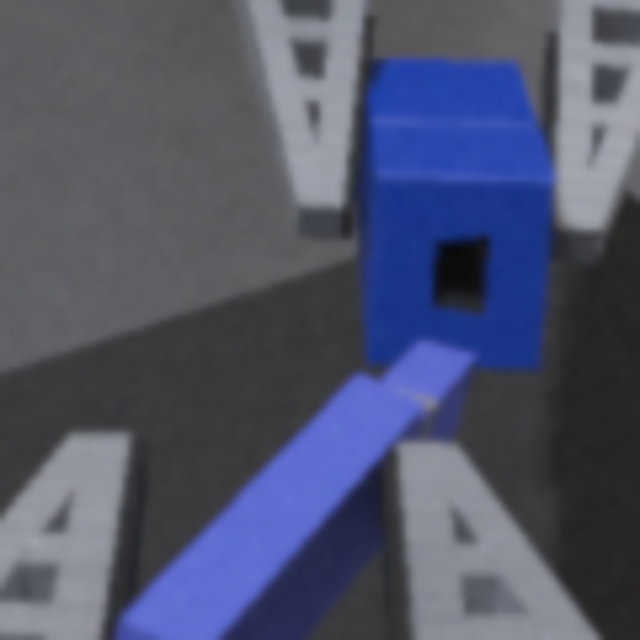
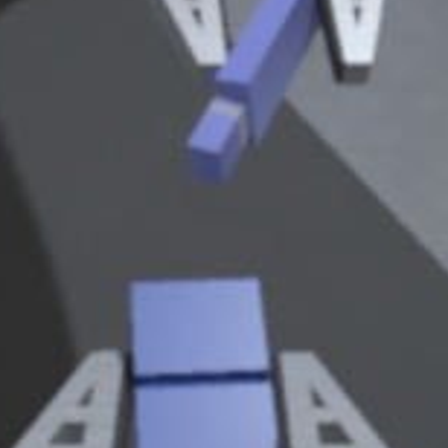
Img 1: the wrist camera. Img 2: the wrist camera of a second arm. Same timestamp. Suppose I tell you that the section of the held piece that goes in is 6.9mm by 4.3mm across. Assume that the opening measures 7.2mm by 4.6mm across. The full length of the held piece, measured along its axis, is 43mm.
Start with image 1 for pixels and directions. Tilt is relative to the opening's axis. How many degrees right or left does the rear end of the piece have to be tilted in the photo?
26° right.
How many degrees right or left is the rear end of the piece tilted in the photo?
26° left.
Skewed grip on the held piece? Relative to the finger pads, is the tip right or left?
right
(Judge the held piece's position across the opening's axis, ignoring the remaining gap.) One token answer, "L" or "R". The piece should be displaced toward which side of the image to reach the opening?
R
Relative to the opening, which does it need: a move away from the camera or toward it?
away
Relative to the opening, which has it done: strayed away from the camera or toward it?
toward
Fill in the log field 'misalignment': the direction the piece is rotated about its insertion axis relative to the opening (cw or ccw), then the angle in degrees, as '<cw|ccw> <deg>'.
cw 11
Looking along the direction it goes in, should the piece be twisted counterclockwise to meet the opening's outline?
Yes.
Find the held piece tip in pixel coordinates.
(439, 382)
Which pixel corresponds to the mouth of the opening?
(460, 274)
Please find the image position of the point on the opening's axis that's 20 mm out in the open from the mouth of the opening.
(480, 379)
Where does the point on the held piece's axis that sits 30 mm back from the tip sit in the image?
(249, 596)
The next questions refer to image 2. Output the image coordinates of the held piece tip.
(205, 166)
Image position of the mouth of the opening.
(192, 320)
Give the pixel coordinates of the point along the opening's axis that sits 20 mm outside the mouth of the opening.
(182, 195)
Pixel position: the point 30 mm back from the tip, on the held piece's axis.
(278, 37)
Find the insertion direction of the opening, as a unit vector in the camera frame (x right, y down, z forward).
[0.09, 0.78, -0.62]
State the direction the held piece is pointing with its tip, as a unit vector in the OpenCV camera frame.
[-0.34, 0.68, -0.64]
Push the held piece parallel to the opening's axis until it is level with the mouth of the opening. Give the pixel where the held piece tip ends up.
(220, 313)
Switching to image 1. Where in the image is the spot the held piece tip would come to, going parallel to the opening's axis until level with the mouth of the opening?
(421, 257)
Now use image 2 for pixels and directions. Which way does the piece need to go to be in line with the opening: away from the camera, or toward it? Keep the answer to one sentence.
It needs to go away from the camera.
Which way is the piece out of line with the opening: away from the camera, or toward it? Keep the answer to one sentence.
It is out of line toward the camera.
